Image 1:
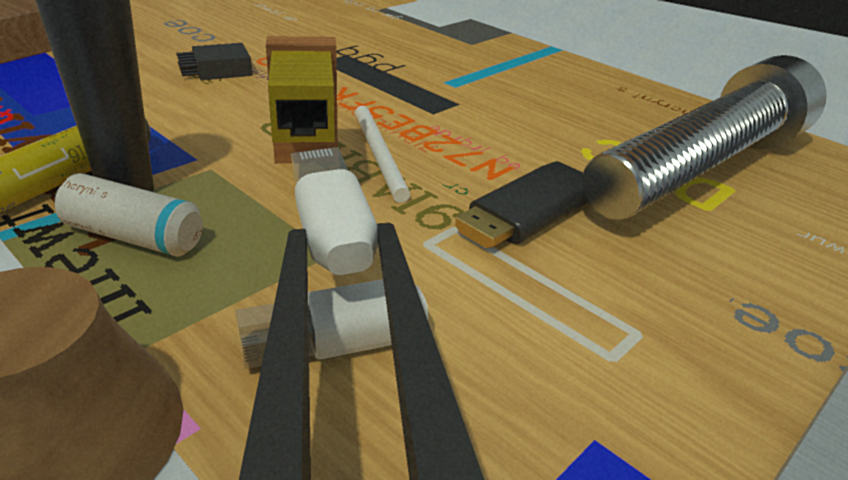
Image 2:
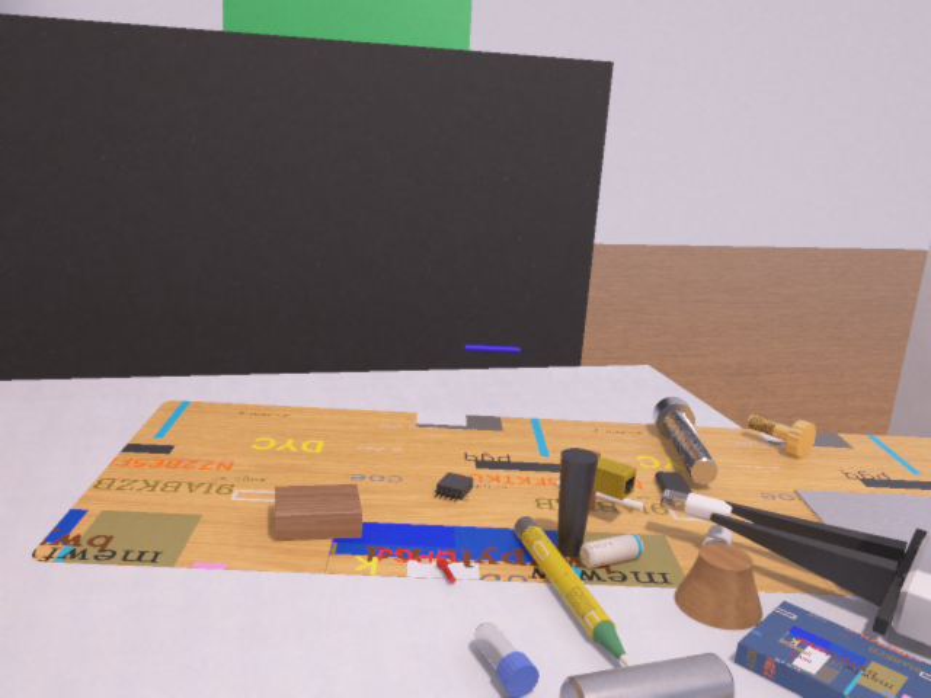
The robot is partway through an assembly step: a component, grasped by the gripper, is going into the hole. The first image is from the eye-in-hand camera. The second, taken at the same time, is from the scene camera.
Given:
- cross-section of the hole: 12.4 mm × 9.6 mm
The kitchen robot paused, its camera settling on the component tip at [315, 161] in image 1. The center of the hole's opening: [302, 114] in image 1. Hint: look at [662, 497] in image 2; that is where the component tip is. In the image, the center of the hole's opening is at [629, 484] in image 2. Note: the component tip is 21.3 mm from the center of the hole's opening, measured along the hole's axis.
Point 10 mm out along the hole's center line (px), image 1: [302, 131]
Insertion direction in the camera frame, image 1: [-0.14, -0.57, 0.81]
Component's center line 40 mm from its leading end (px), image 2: [728, 514]
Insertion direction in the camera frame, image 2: [-0.81, -0.22, 0.54]
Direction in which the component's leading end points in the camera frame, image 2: [-0.89, -0.19, 0.41]
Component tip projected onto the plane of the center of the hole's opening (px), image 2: [631, 486]
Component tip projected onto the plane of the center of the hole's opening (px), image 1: [314, 124]

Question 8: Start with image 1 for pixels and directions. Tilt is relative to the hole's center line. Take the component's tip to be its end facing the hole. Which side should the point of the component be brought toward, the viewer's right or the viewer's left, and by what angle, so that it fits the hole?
The viewer's right, 9.0°

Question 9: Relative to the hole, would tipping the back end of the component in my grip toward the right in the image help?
No

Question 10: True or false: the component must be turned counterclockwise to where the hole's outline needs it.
False

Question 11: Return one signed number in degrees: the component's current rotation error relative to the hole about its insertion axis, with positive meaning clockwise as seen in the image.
-2.9

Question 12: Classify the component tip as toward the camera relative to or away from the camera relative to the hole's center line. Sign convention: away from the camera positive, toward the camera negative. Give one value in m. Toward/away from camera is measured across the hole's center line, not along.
0.0028

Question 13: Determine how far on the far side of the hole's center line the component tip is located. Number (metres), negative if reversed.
0.0028

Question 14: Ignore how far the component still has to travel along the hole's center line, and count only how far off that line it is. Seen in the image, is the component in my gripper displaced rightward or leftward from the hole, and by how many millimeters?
Rightward, 3.4 mm

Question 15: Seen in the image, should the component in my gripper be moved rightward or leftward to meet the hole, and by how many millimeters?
Leftward, 3.4 mm

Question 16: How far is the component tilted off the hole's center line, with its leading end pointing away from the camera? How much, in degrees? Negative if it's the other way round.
0.0

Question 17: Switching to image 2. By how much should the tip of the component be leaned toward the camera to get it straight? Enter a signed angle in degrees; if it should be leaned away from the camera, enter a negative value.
-8.2°

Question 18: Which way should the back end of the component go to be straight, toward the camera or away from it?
Toward the camera, by 8.2°.
